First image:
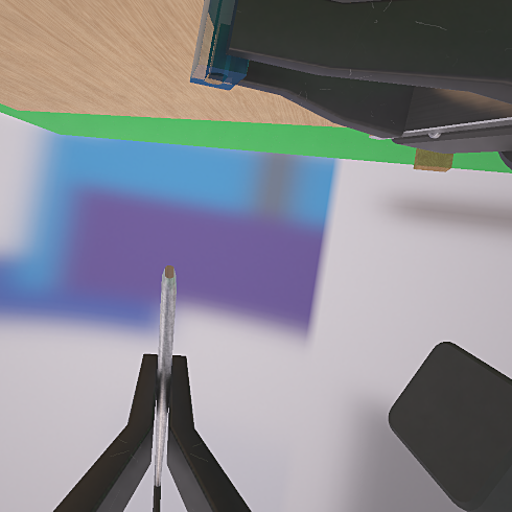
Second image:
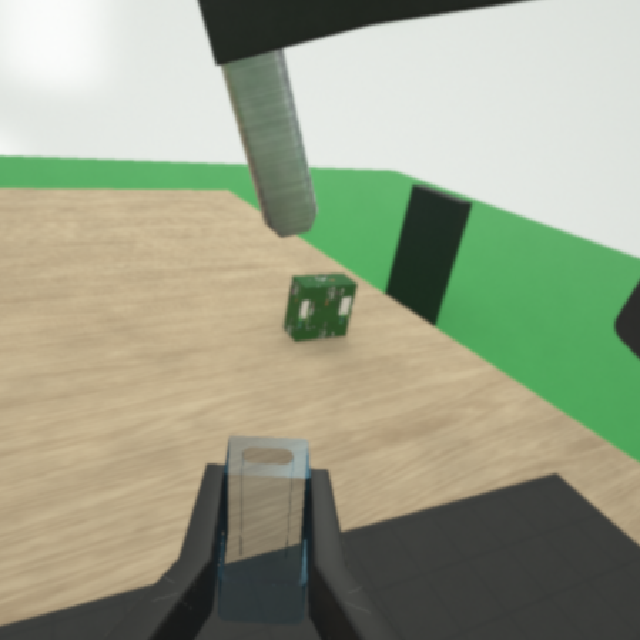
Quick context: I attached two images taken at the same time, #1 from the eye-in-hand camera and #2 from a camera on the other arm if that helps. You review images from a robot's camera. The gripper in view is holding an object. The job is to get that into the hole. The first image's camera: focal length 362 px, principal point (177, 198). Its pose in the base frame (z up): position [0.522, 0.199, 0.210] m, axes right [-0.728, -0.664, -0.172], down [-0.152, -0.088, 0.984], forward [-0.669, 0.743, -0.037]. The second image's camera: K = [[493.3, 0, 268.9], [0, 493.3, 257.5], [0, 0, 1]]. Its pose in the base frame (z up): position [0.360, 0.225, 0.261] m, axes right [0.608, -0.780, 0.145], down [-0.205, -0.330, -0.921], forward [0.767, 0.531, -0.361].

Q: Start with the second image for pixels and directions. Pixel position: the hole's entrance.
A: (267, 455)
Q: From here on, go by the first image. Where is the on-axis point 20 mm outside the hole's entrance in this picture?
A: (203, 144)
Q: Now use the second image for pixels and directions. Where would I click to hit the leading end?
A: (294, 232)
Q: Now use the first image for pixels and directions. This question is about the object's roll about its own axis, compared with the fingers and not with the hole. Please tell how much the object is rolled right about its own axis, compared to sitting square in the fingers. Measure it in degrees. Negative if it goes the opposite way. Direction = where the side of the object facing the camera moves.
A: 2
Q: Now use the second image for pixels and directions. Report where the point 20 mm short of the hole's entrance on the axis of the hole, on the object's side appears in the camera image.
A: (270, 390)
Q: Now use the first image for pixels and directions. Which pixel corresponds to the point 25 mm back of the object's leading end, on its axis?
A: (165, 338)
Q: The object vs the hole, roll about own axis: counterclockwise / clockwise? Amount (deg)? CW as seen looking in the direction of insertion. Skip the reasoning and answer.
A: 2° counterclockwise
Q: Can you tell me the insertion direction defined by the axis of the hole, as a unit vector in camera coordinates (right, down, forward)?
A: [0.18, -0.98, -0.07]
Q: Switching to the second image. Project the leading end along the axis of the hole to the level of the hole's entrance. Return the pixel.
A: (282, 446)
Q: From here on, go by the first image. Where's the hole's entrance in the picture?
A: (215, 78)
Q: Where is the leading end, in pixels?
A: (169, 271)
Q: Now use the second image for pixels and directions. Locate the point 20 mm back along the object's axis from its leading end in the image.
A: (273, 145)
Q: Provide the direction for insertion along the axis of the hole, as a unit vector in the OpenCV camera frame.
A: [-0.04, 0.93, 0.36]
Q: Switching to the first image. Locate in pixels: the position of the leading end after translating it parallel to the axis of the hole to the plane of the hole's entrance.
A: (206, 73)
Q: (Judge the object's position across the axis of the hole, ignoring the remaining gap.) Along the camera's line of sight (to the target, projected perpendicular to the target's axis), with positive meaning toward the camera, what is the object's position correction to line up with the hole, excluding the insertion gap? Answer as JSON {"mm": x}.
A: {"mm": -4.1}
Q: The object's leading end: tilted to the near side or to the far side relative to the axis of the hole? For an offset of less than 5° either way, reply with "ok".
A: near side
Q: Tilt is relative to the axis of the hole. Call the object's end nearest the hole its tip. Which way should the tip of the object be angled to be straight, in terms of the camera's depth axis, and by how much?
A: Away from the camera, 17°
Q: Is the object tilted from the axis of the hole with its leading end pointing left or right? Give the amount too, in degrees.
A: 6° left
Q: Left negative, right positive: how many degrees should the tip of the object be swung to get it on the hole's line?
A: 6°
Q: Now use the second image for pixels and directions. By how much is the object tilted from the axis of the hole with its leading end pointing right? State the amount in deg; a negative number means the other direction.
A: 15
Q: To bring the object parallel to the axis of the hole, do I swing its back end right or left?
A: right
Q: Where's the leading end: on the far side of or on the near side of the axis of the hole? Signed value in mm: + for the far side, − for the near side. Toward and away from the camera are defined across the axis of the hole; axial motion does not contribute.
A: 3.5
